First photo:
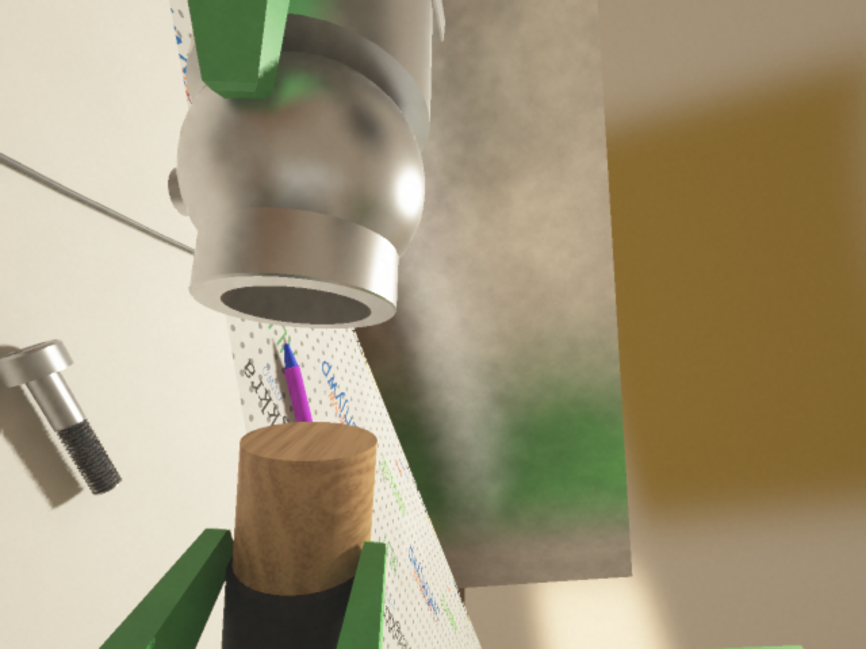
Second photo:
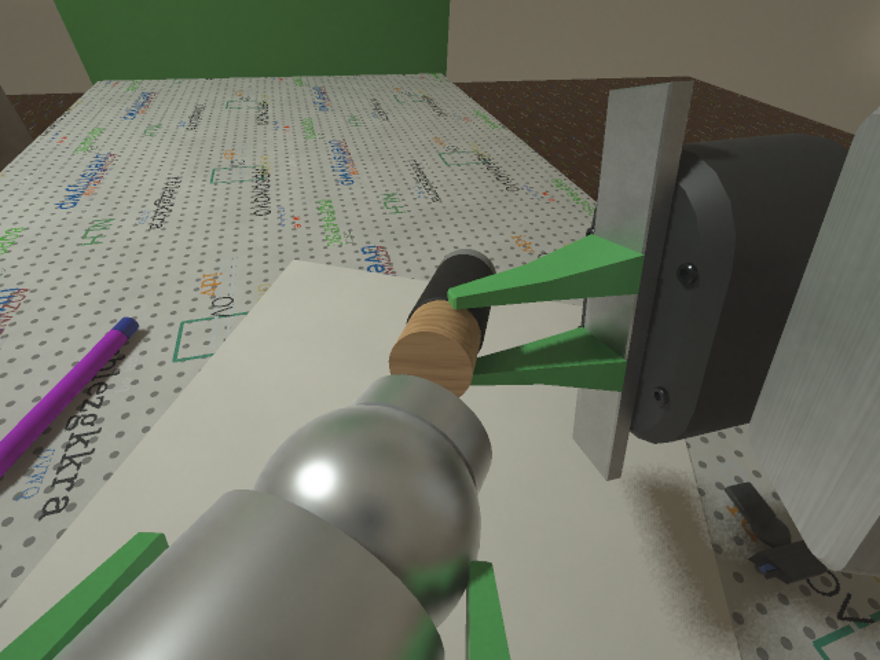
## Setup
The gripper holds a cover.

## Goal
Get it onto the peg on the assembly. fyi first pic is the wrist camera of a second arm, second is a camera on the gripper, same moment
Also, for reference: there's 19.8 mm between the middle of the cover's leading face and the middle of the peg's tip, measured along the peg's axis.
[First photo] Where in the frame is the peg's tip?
x=311, y=438
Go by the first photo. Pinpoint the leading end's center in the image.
x=299, y=308
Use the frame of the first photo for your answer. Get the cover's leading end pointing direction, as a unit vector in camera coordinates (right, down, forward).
[-0.02, 0.98, -0.22]
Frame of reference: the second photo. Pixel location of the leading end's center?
x=423, y=433
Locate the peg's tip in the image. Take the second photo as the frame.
x=429, y=369
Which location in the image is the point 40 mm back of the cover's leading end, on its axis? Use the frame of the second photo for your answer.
x=276, y=656
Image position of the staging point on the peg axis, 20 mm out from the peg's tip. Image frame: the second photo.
x=407, y=424
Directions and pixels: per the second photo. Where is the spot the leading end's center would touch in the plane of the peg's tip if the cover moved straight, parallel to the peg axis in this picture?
x=442, y=377
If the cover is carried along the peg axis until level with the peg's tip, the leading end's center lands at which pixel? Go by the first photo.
x=291, y=442
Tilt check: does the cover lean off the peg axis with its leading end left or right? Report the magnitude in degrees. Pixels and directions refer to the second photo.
Right, 11 degrees
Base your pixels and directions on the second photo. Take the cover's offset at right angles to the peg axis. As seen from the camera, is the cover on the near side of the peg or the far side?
far
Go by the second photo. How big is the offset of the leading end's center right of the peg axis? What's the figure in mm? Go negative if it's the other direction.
+3
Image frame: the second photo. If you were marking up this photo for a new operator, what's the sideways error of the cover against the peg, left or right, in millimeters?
Right, 3 mm
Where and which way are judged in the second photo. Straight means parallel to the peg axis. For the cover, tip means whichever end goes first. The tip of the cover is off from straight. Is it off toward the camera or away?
toward
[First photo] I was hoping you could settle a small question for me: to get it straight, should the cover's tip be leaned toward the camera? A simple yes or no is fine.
No
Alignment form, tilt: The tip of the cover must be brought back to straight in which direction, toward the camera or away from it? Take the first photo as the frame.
The tip must be brought back 14° away from the camera.
